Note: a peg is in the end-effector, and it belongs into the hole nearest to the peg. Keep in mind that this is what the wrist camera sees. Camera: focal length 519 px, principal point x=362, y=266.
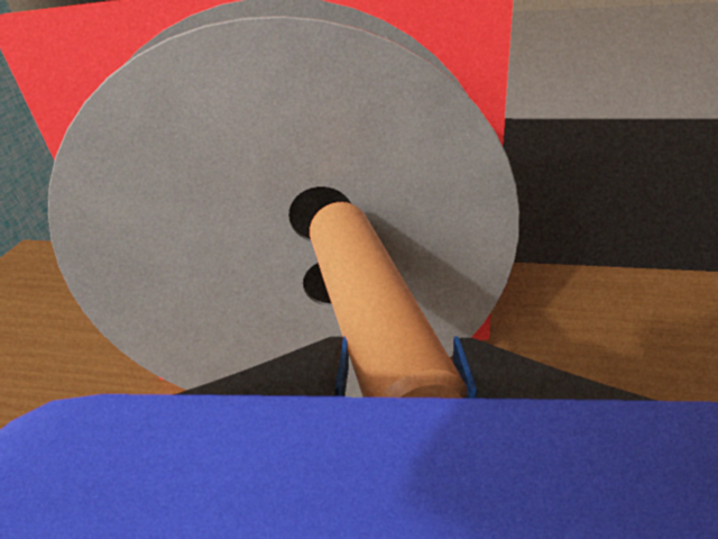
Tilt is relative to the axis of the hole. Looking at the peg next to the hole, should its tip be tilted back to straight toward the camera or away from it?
Its tip should be tilted back toward the camera.
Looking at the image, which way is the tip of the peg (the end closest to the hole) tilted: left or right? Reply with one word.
left
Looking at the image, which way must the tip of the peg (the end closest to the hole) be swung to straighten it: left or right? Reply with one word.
right
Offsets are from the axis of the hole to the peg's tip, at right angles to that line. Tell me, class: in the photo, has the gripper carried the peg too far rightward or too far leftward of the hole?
It has carried it too far rightward.
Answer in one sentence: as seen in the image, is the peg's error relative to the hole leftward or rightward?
Its error is rightward.
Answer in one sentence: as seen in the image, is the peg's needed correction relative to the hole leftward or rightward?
Its needed correction is leftward.
